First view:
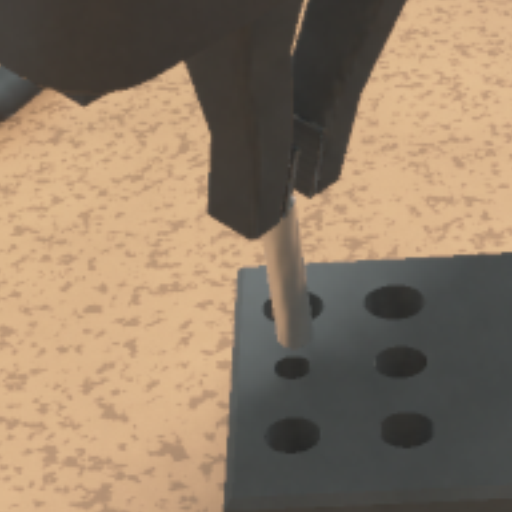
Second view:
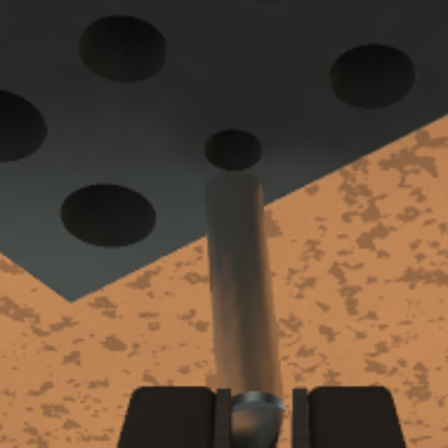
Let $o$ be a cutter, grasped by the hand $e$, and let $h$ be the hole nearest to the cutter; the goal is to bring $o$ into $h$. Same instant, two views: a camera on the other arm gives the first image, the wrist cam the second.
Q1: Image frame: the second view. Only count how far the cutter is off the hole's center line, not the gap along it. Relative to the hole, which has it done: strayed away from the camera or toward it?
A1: toward
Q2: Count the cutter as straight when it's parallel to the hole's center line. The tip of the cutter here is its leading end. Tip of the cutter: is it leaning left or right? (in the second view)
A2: Left.
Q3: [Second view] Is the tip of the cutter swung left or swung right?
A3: It's swung left.
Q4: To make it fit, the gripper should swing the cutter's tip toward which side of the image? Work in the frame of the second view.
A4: Right
